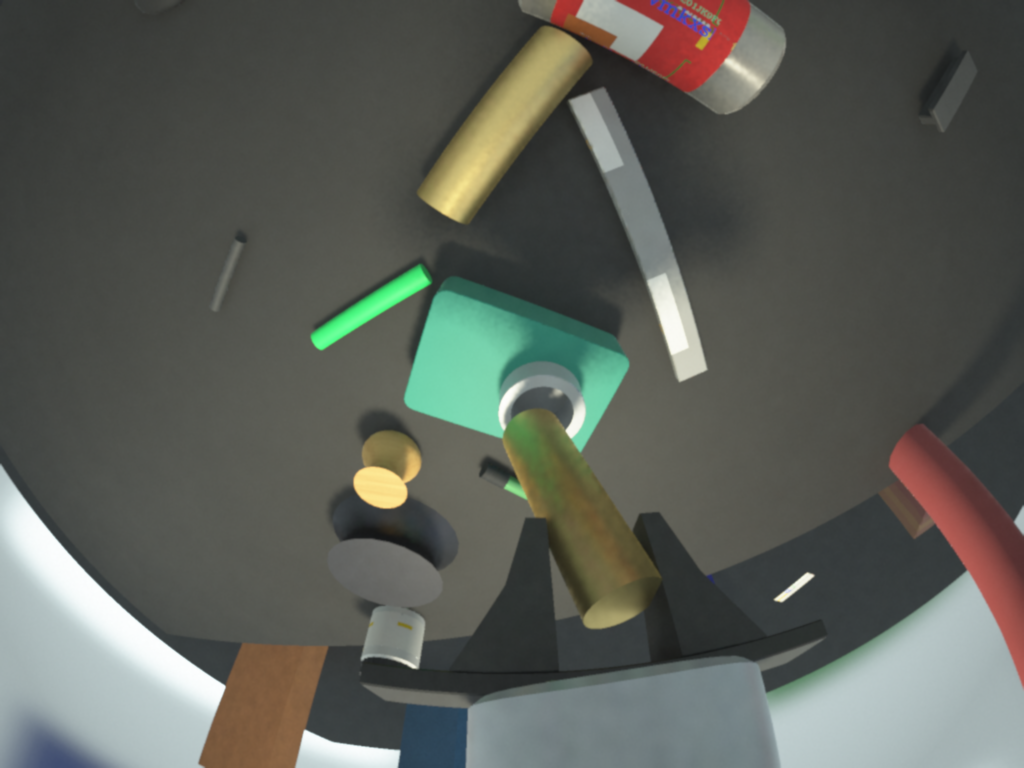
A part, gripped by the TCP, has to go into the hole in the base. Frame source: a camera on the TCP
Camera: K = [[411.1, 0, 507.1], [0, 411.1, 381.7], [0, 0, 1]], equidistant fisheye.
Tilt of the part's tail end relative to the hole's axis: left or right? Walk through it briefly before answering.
Tip at (531, 434)
50 mm back along its center line: (579, 521)
If it were straight, that would be at (537, 525)
The difference has a component of 42.7 px right
At about 3.15 px/mm, that's 42.7 / 3.15 = 13.6 mm
Its tail end leans asin(13.6 / 50) = 16° that way, so its tip points left
Final answer: Right

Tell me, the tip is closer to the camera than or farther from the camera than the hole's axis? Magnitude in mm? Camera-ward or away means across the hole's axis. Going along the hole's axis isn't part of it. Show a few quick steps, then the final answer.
Tip at (531, 434), hole at (542, 414)
Gap along the axis ≈ 4.7 mm
Pushed straight in, it lands at (531, 427)
Its miss has a component of 12.2 px farther from the camera
Scale that way ≈ 2.0 px/mm
Offset = 12.2 / 2.0 = 6.1 mm
Final answer: Farther, 6.1 mm

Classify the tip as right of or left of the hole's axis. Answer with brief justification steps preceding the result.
Tip at (531, 434), hole at (542, 414)
Gap along the axis ≈ 4.7 mm
Pushed straight in, it lands at (531, 427)
Its miss has a component of 12.3 px left
Scale that way ≈ 2.4 px/mm
Offset = 12.3 / 2.4 = 5.1 mm
Final answer: Left

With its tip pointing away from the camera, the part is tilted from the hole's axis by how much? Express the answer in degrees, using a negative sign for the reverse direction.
-3
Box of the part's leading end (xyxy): [502, 408, 559, 457]
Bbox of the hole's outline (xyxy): [510, 386, 573, 439]
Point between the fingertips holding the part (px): (591, 524)
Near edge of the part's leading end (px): (529, 409)
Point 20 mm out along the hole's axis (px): (545, 443)
